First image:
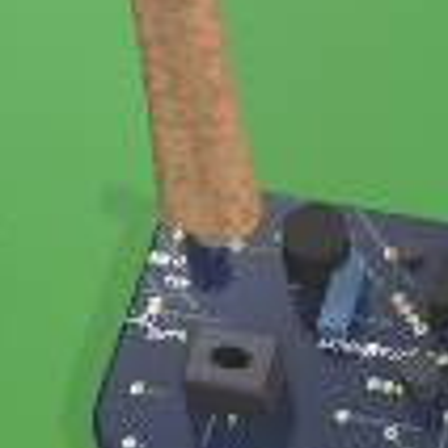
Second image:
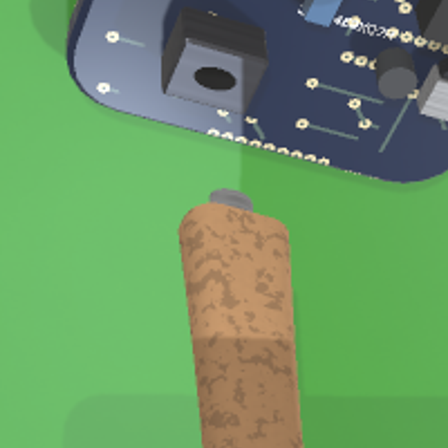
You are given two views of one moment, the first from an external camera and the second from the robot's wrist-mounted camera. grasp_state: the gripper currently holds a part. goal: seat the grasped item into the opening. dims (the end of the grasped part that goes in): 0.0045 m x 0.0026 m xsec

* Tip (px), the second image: (230, 199)
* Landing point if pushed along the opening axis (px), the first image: (234, 346)

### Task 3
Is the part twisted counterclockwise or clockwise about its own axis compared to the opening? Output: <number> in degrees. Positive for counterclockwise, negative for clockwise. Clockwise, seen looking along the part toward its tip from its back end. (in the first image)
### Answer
-2
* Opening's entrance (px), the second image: (215, 78)

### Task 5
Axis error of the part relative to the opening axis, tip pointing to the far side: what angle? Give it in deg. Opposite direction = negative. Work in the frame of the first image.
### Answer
0

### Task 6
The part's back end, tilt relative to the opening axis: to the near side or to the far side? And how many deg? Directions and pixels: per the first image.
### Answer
0 degrees
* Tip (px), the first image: (214, 237)
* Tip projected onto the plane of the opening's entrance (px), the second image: (220, 68)

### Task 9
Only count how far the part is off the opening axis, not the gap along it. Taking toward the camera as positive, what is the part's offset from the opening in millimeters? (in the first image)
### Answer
-1.4 mm

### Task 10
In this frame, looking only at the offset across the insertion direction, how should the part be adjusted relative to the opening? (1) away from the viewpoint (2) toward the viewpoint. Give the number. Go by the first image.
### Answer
2
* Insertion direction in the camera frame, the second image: [-0.08, -0.68, 0.73]
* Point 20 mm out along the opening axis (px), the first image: (211, 256)
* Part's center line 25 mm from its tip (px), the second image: (248, 391)
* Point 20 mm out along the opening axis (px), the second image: (224, 201)
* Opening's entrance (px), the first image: (230, 357)
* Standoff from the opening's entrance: 21.3 mm
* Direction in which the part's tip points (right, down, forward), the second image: [-0.09, -0.68, 0.73]

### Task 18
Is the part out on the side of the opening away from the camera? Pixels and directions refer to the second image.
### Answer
No

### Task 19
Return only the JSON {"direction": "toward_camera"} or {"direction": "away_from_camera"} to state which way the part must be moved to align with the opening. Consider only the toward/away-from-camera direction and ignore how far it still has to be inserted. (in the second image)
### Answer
{"direction": "away_from_camera"}

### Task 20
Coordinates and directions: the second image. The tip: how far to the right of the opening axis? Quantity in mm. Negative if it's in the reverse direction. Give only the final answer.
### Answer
0.6
